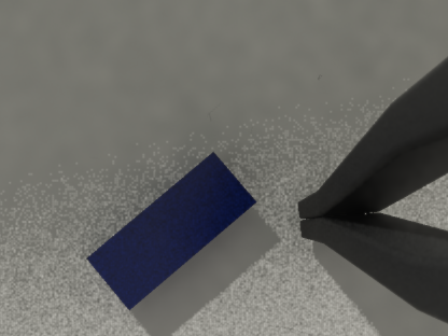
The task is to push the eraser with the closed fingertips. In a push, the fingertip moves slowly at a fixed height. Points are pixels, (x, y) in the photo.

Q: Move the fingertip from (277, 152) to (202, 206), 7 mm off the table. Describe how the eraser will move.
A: It slides along with almost no turn.
